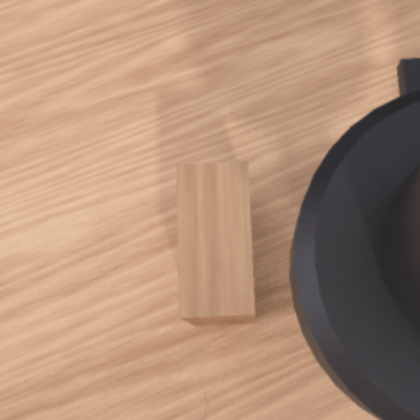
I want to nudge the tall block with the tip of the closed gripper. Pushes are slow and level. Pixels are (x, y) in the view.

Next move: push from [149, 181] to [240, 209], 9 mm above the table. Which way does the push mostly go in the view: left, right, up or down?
right

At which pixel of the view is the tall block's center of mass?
[219, 251]

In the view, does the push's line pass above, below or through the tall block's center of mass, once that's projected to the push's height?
Above it

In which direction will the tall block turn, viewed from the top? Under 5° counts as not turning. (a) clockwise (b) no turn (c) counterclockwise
a
